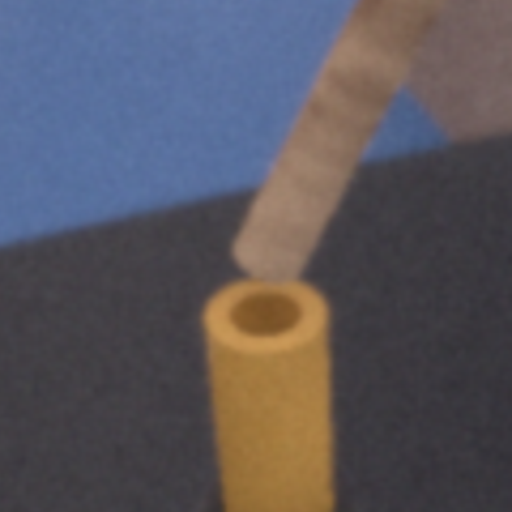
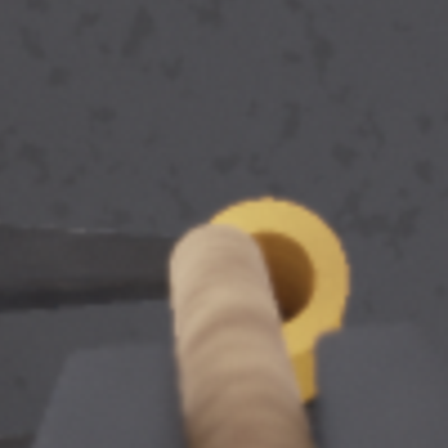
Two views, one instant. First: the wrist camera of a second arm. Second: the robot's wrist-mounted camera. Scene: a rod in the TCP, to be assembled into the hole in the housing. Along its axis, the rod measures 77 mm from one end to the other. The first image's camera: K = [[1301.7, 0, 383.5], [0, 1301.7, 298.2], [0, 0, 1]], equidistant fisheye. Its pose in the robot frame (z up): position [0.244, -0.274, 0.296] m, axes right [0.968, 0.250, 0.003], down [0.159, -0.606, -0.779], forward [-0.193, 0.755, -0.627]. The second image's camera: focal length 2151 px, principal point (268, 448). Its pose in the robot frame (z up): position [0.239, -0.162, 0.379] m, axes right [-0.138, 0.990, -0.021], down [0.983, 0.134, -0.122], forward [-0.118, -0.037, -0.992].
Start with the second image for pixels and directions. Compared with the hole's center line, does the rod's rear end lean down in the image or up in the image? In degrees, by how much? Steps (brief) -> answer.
Tip at (216, 267)
30 mm back along its center line: (235, 372)
If it were straight, that would be at (208, 170)
The difference has a component of 192.2 px down in the image
At about 15.26 px/mm, that's 192.2 / 15.26 = 12.6 mm
Its rear end leans asin(12.6 / 30) = 25° that way, so its tip points up in the image
Answer: down, 25°

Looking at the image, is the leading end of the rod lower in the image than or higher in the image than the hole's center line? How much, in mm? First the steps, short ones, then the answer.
Tip at (216, 267), hole at (266, 279)
Gap along the axis ≈ 9.6 mm
Pushed straight in, it lands at (219, 291)
Its miss has a component of 12.2 px down in the image
Scale that way ≈ 11.93 px/mm
Offset = 12.2 / 11.93 = 1.0 mm
Answer: lower, 1.0 mm

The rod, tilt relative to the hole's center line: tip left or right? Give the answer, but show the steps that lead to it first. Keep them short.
Tip at (216, 267)
30 mm back along its center line: (235, 372)
If it were straight, that would be at (208, 170)
The difference has a component of 27.2 px right
At about 15.53 px/mm, that's 27.2 / 15.53 = 1.8 mm
Its rear end leans asin(1.8 / 30) = 3° that way, so its tip points left
Answer: left
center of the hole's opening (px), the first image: (265, 314)
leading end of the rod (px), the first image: (263, 264)
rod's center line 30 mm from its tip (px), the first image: (388, 24)
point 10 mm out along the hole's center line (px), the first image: (261, 239)
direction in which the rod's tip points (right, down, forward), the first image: [-0.43, 0.72, 0.54]
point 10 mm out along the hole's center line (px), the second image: (267, 253)
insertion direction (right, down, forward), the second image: [-0.01, 0.12, 0.99]
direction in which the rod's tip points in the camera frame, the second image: [-0.06, -0.31, 0.95]
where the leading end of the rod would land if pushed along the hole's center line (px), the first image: (268, 337)
